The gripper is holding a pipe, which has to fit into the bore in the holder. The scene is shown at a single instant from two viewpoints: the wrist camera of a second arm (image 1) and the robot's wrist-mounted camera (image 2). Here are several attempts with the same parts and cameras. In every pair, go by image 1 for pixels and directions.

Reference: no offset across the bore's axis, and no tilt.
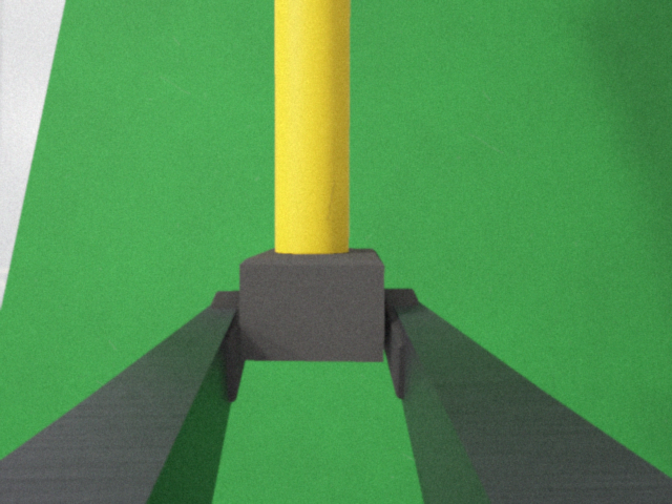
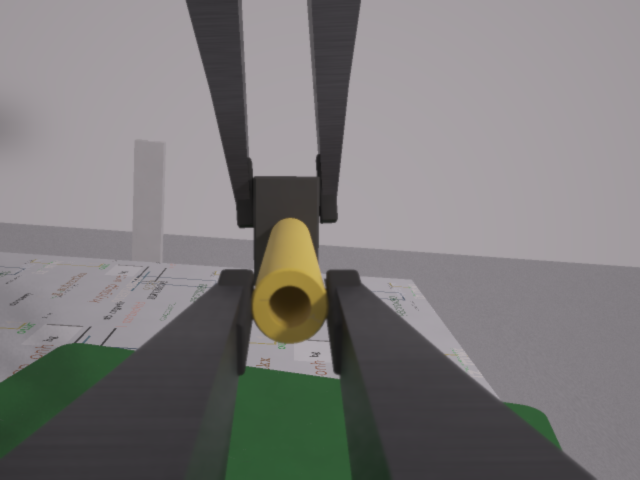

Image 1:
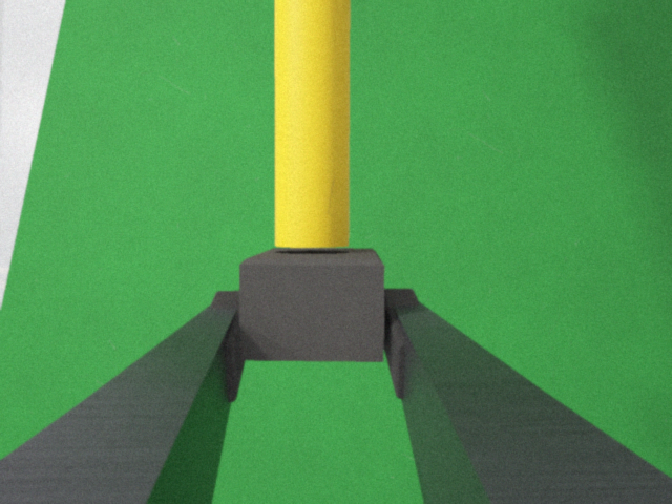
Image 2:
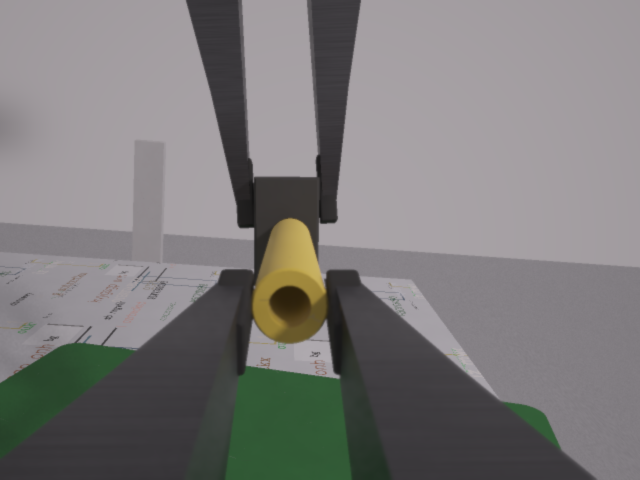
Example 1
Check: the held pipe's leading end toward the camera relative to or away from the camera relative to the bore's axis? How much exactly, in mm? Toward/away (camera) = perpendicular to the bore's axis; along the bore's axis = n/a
0 mm
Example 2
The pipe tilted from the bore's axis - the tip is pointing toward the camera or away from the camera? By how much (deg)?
0 degrees
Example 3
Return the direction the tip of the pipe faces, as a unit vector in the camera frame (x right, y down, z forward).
[0.00, 1.00, 0.06]
